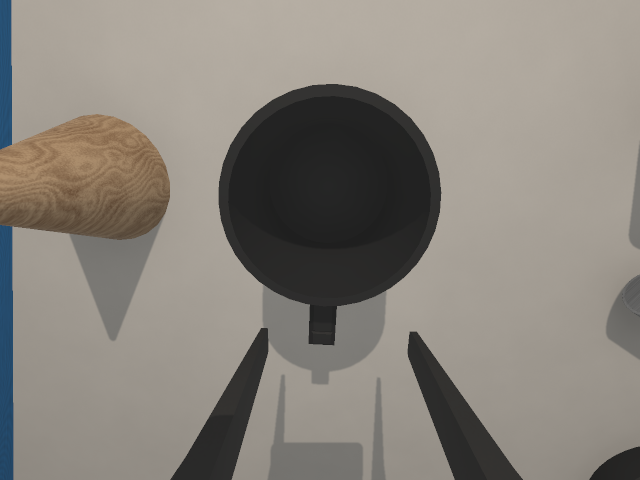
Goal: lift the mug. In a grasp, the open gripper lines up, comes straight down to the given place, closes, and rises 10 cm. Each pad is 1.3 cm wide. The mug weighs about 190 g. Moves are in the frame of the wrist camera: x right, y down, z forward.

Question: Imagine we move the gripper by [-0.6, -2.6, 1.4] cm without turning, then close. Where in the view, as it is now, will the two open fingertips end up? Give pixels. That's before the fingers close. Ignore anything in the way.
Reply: [260, 277] and [387, 279]

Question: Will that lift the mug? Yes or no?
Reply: Yes
